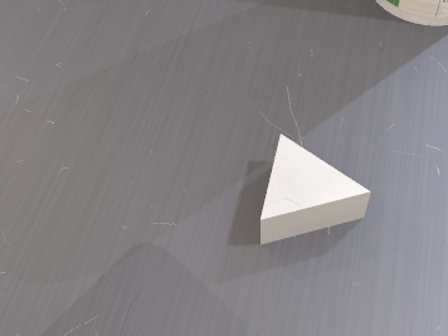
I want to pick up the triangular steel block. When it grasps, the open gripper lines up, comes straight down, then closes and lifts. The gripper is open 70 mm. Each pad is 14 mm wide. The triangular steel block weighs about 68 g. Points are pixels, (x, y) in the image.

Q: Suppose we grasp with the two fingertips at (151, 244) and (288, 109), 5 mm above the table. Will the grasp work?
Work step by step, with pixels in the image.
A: Way in: clear.
Between the pads: nothing. They close 2 mm to the side of it.
Answer: No.
